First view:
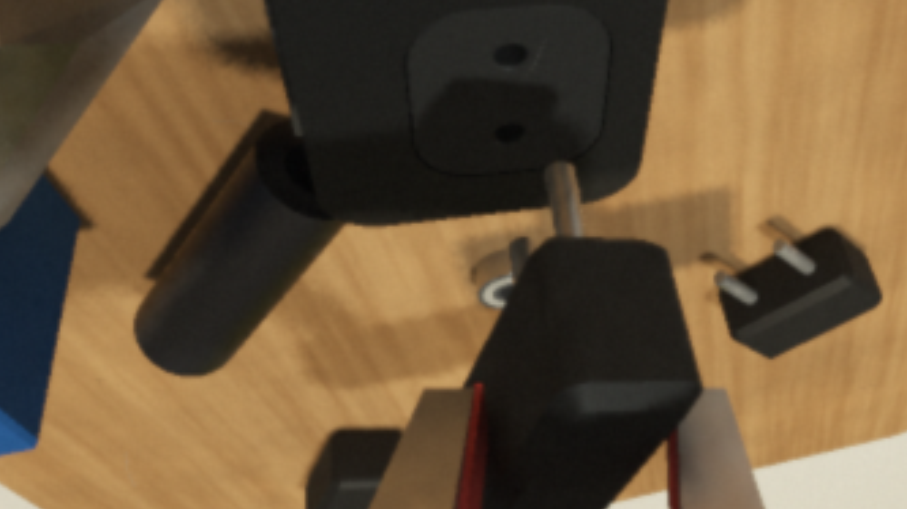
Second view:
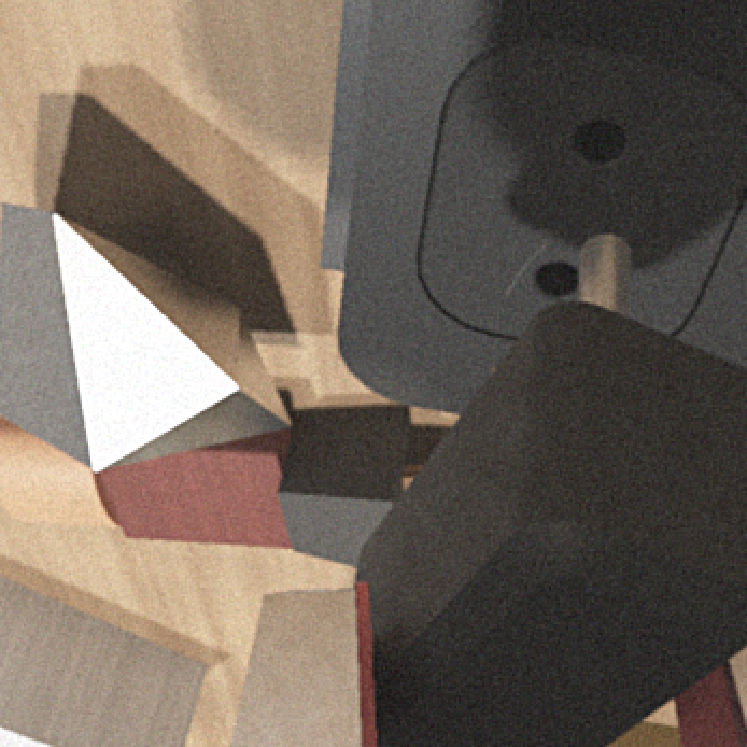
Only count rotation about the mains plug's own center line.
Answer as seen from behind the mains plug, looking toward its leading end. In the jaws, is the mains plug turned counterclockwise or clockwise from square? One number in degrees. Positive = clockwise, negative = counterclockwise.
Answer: +21
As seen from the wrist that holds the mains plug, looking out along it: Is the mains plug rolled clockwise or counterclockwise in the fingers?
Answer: Clockwise
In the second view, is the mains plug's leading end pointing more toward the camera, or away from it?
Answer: Away
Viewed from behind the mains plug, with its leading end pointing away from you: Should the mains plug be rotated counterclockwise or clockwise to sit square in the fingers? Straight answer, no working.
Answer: Counterclockwise
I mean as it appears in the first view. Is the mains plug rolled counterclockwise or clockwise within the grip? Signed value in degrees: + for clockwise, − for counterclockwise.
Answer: +21
